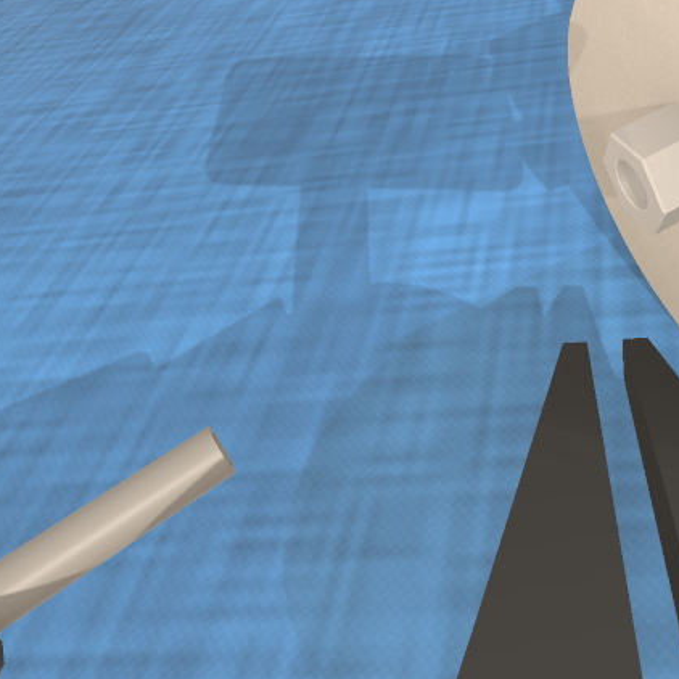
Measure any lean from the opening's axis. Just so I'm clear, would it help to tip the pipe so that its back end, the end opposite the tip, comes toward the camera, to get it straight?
No
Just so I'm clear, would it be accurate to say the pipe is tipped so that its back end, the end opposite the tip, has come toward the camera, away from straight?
Yes
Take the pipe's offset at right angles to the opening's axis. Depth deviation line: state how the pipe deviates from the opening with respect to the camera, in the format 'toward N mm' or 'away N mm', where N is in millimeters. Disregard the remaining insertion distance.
away 5.8 mm
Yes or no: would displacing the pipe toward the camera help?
Yes
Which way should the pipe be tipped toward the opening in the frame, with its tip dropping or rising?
dropping
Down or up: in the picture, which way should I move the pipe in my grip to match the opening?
up
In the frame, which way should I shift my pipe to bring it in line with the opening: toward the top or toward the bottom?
top
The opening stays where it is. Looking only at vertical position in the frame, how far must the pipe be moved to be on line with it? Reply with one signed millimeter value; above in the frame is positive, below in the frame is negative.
+5.6 mm
